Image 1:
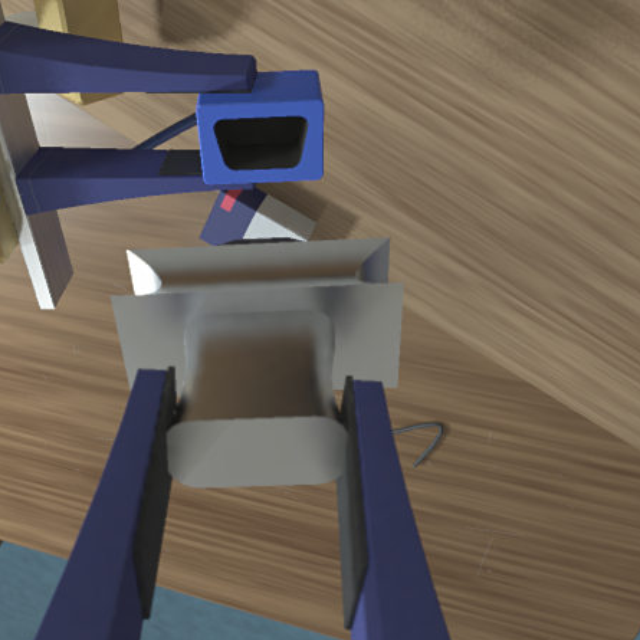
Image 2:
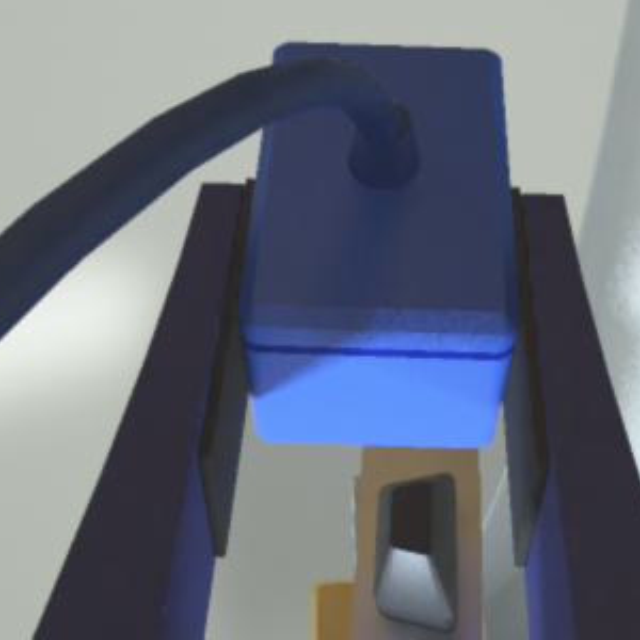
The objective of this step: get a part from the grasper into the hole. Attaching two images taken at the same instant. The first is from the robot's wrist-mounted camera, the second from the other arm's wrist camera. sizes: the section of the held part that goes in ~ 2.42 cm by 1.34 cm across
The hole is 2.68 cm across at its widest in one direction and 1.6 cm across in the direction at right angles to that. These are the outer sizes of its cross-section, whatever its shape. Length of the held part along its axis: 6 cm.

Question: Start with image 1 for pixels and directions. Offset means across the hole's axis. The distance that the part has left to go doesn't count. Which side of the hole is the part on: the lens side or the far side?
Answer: the lens side
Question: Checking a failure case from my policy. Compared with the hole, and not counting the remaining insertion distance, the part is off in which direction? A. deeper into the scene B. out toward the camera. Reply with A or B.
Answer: B
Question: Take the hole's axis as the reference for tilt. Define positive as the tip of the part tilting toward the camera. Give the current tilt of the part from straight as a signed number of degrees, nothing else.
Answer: -6
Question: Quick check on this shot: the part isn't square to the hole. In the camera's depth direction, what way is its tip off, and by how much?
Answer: Away from the camera, 6°
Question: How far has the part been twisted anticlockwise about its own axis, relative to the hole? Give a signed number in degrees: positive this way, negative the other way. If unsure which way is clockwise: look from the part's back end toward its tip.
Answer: 1
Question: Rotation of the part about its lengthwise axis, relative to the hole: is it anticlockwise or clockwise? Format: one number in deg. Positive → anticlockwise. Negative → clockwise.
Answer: 1
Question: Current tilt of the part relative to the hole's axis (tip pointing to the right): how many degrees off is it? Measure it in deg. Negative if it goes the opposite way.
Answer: 1
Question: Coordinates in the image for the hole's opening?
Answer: (261,144)
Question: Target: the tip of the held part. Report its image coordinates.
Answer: (262,252)
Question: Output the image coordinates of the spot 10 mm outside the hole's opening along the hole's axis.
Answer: (261,160)
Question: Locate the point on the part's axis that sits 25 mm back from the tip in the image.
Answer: (260,316)
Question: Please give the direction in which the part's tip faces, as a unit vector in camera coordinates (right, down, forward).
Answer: [0.02, -0.57, 0.82]
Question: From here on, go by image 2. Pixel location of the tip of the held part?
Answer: (411,517)
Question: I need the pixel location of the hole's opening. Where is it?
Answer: (379,297)
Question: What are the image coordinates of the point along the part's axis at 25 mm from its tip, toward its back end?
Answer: (420,573)
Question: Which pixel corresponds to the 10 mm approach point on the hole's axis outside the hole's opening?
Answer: (377,343)
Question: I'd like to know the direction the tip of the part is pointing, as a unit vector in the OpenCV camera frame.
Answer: [-0.08, -0.68, -0.73]
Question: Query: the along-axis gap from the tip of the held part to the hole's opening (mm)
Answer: 64.7
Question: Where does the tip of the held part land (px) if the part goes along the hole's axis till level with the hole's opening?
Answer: (434,296)
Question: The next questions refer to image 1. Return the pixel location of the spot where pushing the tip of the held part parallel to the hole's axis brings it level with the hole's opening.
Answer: (262,123)
